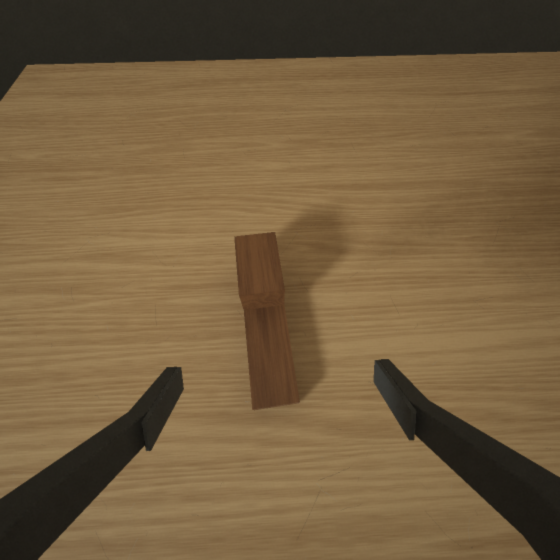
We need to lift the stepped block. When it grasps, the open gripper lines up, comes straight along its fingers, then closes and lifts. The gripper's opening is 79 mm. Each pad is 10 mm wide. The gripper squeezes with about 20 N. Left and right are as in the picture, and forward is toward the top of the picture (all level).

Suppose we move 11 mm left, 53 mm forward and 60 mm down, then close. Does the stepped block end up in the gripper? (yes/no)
no

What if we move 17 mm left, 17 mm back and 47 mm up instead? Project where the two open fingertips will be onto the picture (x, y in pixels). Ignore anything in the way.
[35, 427] and [374, 413]
